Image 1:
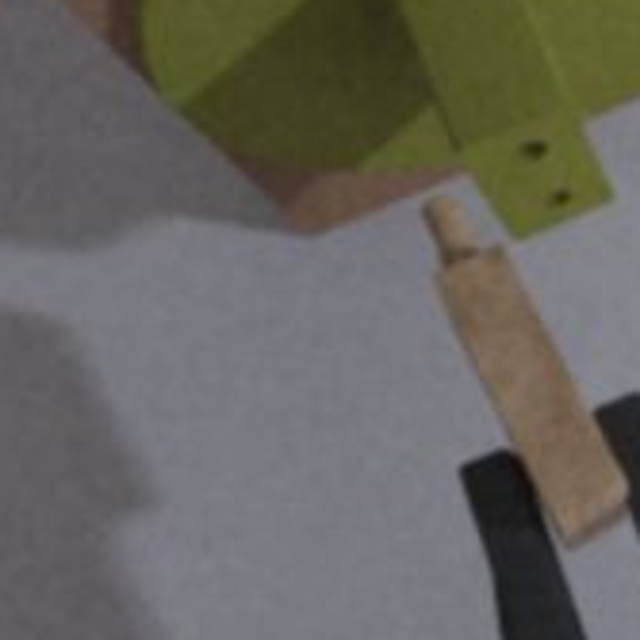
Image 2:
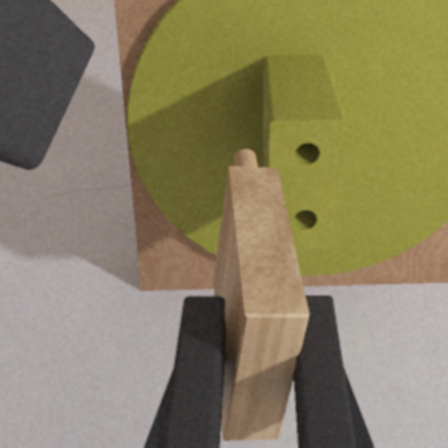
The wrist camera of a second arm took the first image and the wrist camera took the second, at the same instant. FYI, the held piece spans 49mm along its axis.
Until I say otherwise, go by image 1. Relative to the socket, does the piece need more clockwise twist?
No.

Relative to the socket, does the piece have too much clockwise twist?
Yes.

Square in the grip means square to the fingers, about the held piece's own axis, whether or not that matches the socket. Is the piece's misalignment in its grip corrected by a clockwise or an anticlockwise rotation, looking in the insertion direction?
Anticlockwise

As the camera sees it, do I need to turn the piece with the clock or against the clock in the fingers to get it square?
against

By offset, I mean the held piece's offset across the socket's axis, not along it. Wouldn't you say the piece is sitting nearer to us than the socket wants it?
No

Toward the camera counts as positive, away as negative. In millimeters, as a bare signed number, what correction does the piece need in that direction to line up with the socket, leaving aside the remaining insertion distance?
0.6

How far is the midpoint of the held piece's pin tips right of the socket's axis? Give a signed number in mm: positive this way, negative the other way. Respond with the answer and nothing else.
-15.6

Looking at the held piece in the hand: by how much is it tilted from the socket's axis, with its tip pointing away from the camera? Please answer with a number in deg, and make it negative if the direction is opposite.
-4

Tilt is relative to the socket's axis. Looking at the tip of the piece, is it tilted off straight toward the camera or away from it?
Toward

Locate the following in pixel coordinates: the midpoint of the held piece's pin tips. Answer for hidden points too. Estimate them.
x=443, y=225

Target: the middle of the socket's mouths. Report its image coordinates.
x=541, y=178

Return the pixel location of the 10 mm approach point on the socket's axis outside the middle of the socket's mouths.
x=566, y=235

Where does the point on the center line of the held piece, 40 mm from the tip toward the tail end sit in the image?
x=567, y=467

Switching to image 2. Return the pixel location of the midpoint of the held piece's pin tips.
x=239, y=189

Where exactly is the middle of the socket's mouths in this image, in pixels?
x=306, y=187

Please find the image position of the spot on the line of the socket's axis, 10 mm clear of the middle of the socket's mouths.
x=311, y=214

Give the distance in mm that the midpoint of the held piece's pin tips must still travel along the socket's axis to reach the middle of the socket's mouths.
1.0 mm

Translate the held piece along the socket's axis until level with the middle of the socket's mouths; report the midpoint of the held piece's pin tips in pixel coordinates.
x=239, y=186

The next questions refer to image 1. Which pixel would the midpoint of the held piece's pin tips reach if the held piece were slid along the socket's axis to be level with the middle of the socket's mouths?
x=441, y=219
